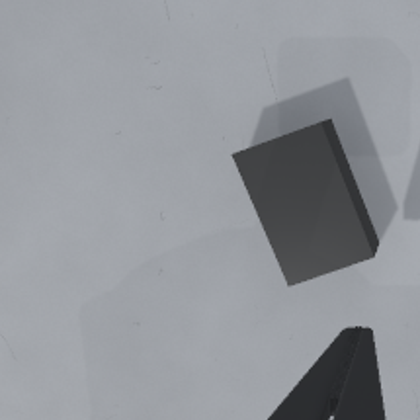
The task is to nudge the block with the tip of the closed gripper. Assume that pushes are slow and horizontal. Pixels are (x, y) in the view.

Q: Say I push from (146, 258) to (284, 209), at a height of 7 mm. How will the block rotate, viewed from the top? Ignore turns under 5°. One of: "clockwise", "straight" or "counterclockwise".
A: straight
